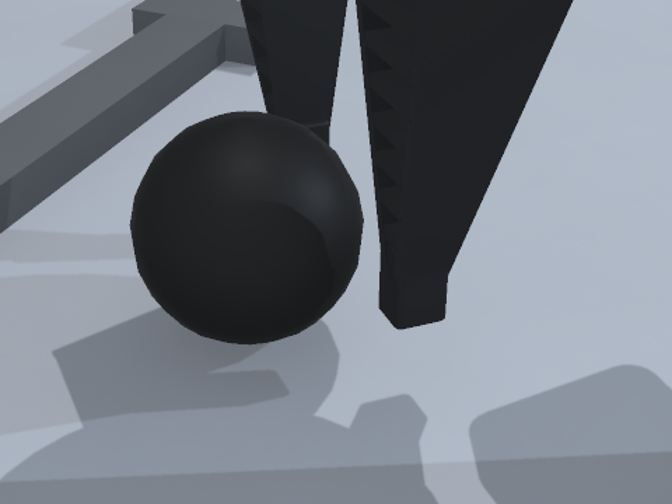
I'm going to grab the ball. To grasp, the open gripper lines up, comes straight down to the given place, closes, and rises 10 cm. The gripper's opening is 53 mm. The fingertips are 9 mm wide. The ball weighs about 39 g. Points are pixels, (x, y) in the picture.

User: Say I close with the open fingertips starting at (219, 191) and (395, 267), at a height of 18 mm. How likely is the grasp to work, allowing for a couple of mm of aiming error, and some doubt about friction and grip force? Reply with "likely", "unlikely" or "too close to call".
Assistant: too close to call
